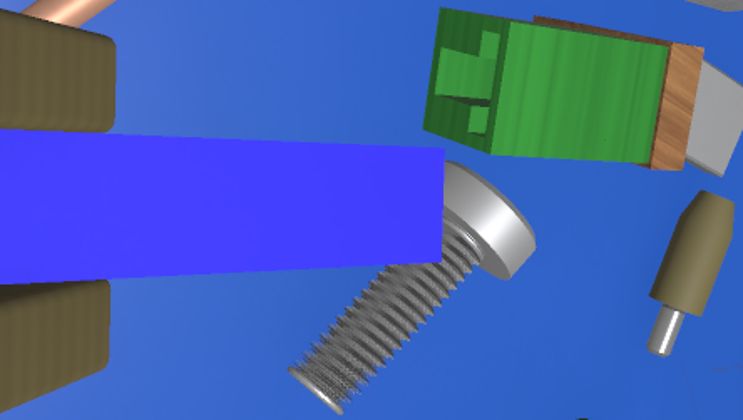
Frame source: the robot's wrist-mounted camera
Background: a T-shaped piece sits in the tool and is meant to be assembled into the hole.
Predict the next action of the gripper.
Tilt the T-shaped piece's rear end 4° away from the camera, pivoting on its tip. Twist it 11° clockwise, as seen from its rear end. Move the T-shaped piece 17.7 mm up in the image and 13.1 mm away from the camera. Then guide it straight in.
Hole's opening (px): x=464, y=78
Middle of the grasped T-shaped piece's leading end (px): x=410, y=202
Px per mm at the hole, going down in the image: 6.7
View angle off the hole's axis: 57°
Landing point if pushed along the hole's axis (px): x=508, y=204
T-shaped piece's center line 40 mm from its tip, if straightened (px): x=73, y=196
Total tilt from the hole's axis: 4°
